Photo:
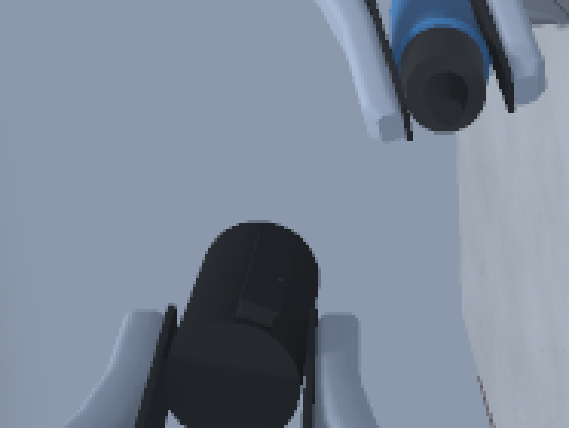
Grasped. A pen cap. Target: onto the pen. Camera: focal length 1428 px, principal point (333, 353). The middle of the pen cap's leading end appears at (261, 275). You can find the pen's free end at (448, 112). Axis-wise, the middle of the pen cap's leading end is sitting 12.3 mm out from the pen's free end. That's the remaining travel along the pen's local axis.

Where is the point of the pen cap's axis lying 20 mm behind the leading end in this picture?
(244, 335)
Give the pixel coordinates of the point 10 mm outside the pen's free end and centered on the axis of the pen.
(452, 133)
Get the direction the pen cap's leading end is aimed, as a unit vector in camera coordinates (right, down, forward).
[0.06, -0.44, 0.90]
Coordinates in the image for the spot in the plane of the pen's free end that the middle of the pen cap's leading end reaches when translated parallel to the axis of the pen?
(266, 243)
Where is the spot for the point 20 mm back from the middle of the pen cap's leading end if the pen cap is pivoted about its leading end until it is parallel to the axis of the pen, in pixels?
(250, 335)
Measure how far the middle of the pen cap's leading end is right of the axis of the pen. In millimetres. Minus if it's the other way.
-26.3
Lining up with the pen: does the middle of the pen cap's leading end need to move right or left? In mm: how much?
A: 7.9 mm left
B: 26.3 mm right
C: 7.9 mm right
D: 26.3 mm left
B
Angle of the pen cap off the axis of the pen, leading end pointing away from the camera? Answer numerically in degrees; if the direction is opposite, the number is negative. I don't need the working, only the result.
0
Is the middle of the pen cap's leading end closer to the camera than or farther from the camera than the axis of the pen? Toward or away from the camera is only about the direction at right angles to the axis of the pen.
farther
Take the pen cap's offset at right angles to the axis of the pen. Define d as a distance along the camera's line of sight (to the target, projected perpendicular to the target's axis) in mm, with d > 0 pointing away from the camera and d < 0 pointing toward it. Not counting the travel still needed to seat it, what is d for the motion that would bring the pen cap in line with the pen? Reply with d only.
-21.3
